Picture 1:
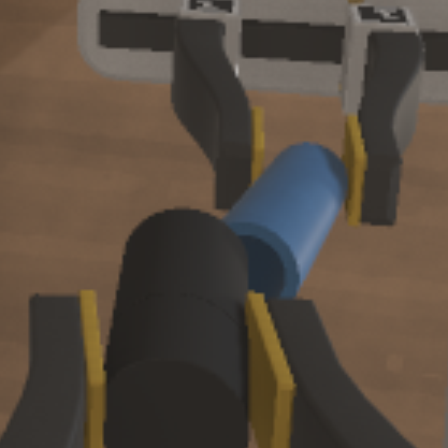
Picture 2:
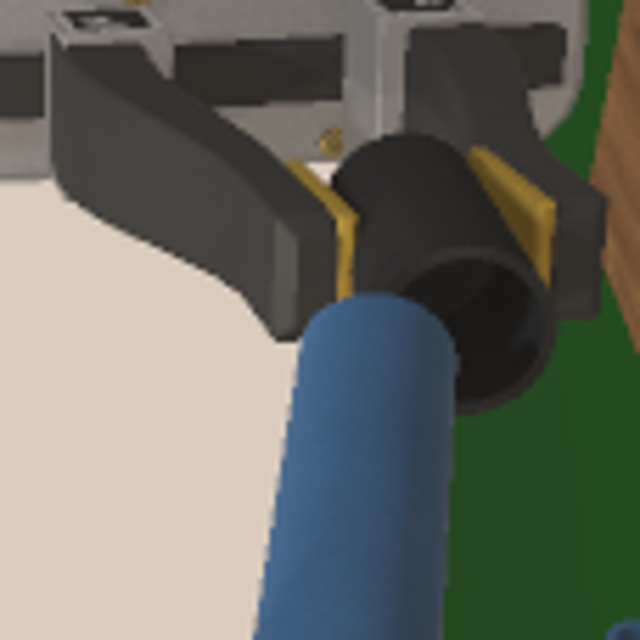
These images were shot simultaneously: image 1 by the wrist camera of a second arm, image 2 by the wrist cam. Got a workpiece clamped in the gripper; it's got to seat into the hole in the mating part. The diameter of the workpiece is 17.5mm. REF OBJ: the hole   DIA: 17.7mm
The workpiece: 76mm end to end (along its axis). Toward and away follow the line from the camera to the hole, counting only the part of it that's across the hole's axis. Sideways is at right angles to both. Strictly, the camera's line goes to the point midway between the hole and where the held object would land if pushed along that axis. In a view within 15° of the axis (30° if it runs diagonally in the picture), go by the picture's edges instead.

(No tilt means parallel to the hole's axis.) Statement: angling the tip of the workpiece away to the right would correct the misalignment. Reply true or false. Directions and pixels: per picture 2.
false

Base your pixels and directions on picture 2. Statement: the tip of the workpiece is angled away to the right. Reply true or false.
true

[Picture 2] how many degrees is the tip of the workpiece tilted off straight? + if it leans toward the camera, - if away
+7°

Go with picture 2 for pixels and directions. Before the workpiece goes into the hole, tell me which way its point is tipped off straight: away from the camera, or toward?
Toward

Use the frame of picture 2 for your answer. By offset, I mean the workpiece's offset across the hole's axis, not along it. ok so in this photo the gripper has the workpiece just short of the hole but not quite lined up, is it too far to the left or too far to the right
too far to the left

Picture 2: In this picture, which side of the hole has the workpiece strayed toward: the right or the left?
It has strayed toward the left.

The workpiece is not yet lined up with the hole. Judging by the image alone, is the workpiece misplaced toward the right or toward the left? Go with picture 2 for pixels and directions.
Toward the left
